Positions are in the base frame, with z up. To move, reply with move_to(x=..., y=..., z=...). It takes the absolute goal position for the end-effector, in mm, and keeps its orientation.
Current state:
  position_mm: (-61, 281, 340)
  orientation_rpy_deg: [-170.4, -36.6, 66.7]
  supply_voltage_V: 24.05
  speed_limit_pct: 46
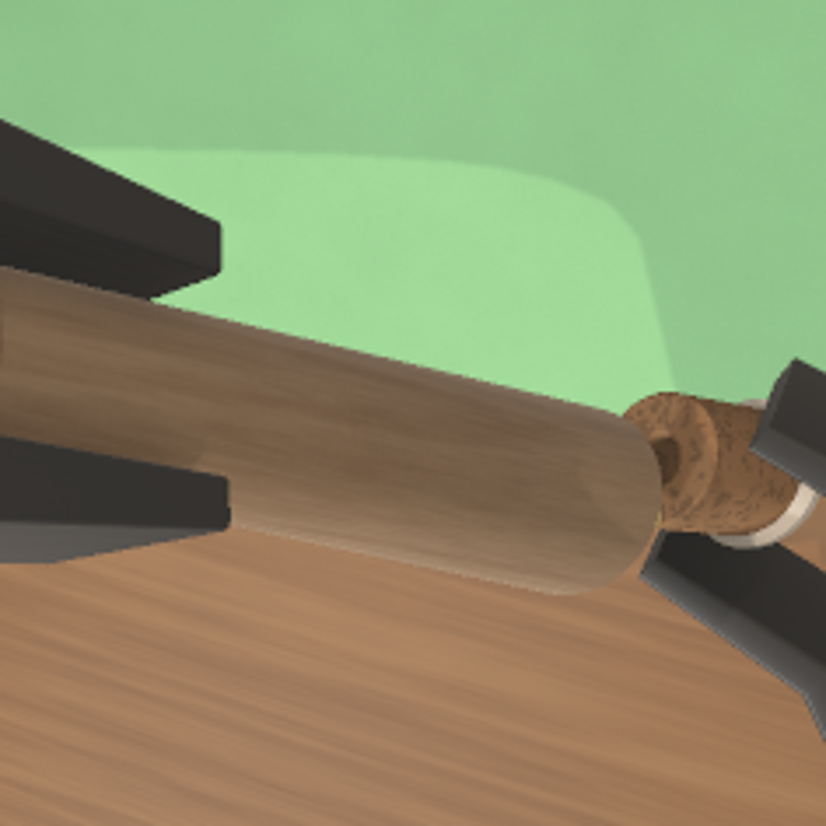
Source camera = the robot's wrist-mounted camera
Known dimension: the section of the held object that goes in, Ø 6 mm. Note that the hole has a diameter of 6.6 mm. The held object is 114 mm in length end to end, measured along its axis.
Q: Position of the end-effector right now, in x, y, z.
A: (-61, 281, 340)
